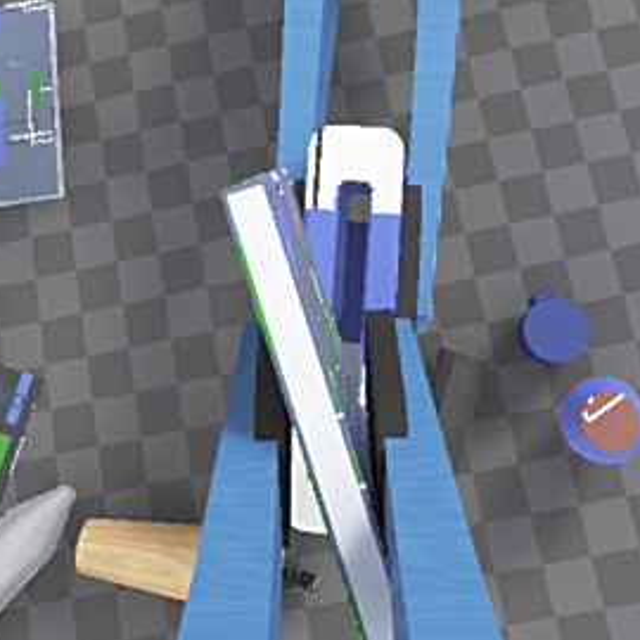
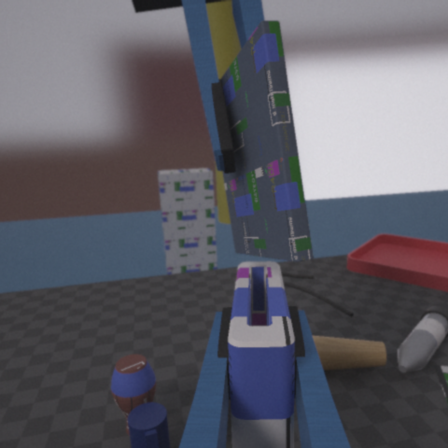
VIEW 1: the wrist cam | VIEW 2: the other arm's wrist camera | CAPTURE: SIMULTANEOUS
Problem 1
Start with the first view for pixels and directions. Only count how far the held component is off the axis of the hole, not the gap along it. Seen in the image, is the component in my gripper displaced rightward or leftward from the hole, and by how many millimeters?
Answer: Leftward, 4.0 mm

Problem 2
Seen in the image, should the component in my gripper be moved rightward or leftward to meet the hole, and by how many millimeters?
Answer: Rightward, 4.0 mm

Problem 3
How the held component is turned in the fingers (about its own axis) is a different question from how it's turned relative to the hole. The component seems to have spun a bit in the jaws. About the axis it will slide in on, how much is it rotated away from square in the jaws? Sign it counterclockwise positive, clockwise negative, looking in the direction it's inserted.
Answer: 16°

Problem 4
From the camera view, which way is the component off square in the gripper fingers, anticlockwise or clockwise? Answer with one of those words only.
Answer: anticlockwise

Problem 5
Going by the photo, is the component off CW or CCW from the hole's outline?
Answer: It's off 21° CCW.

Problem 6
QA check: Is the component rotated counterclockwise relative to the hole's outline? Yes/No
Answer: Yes

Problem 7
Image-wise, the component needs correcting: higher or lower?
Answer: Lower

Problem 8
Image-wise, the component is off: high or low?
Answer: High

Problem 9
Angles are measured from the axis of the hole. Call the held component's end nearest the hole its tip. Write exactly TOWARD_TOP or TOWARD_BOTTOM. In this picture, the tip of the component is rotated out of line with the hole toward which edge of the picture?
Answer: TOWARD_TOP

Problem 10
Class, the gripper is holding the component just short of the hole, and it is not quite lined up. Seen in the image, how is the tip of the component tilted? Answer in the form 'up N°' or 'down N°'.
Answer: up 10°

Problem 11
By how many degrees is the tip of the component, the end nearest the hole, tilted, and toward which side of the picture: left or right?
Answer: 7° to the left

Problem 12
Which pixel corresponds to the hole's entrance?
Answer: (345, 334)

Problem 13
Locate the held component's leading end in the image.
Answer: (320, 328)

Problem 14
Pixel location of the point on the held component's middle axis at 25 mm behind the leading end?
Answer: (320, 350)

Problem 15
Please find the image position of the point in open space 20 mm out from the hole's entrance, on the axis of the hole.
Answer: (336, 335)

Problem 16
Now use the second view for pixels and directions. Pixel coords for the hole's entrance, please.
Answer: (258, 289)

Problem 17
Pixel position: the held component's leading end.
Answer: (267, 255)

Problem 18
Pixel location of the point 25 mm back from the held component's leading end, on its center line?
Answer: (258, 200)

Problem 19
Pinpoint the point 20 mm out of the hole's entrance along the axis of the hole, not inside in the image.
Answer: (257, 247)

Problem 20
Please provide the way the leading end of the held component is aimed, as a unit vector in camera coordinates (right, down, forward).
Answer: [0.16, 0.98, 0.08]

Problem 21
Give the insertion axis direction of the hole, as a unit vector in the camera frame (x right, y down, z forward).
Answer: [0.02, 0.97, 0.25]

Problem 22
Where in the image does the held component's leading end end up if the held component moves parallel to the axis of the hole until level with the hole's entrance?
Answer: (267, 290)

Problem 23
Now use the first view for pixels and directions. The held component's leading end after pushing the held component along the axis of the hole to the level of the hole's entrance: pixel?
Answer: (328, 328)
